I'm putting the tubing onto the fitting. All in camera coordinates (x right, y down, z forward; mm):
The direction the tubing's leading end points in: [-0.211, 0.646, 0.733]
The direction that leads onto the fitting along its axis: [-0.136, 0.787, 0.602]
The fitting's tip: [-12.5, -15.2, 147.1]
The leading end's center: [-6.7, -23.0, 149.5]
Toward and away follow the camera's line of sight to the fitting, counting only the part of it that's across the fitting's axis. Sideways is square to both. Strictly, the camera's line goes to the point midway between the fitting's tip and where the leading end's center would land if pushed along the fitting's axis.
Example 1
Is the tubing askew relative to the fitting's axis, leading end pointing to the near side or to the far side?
Far side
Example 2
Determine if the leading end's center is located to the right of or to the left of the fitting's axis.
Right
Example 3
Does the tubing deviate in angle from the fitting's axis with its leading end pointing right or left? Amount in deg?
Left, 4.6°
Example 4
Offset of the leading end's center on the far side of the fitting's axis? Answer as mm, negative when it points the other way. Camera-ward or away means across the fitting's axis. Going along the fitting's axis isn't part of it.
7
